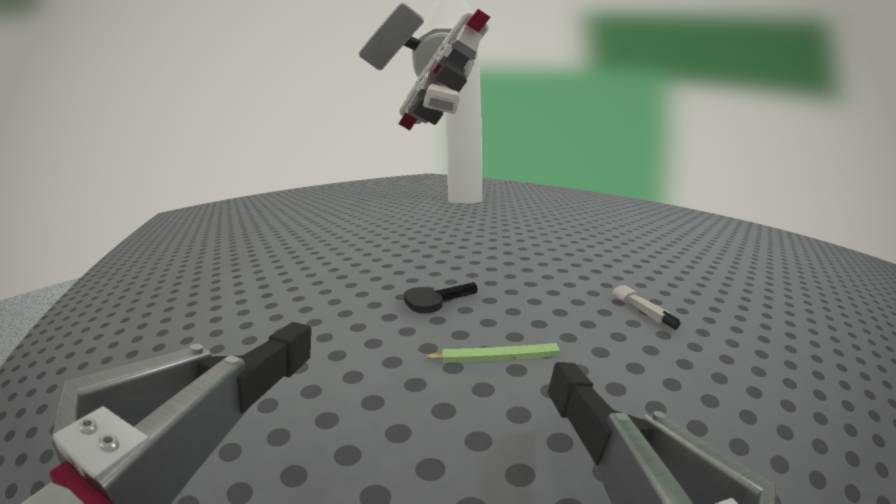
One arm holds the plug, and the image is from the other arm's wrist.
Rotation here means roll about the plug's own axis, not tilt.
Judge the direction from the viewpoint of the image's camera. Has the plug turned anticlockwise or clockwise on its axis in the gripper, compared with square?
anticlockwise
